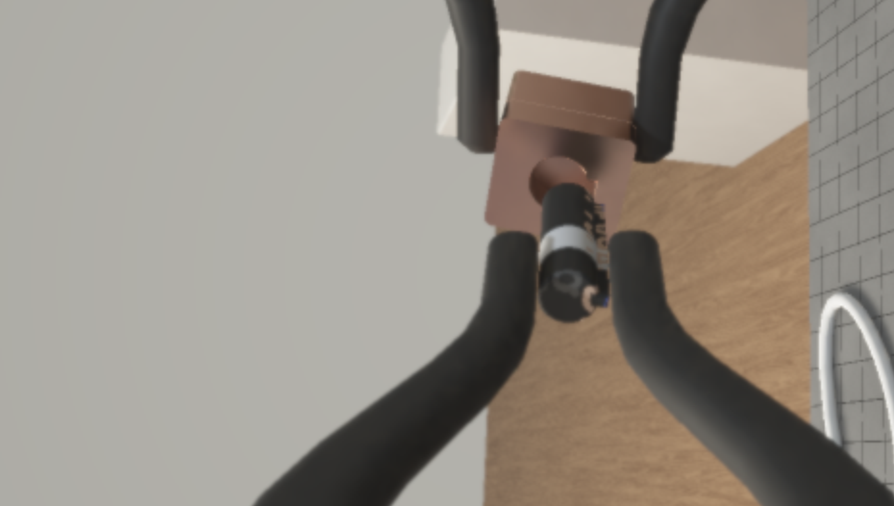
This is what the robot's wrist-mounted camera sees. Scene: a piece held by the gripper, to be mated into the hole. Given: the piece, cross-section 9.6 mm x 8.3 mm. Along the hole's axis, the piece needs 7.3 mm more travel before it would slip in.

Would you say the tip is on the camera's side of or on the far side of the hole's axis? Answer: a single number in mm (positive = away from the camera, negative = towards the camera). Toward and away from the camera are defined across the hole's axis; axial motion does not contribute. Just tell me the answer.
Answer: 0.1

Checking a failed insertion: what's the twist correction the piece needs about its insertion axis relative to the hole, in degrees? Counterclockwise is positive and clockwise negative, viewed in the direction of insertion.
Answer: -4°

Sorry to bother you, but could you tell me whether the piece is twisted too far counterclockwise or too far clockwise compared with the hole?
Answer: Counterclockwise

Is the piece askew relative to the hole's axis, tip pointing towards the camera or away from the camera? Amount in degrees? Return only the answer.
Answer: 1 degree towards

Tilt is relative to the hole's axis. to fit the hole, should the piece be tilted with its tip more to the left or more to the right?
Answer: right

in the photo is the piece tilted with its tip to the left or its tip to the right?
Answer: left

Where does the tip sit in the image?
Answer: [568, 205]

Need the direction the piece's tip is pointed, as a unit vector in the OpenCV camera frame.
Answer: [0.02, -0.50, 0.87]

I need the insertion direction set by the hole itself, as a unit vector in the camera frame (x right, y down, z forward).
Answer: [0.06, -0.48, 0.87]

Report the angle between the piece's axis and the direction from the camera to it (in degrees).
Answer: 26

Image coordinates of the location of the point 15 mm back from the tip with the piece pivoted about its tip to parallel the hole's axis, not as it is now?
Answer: [563, 250]

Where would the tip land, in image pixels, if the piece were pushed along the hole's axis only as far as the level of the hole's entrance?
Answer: [570, 186]
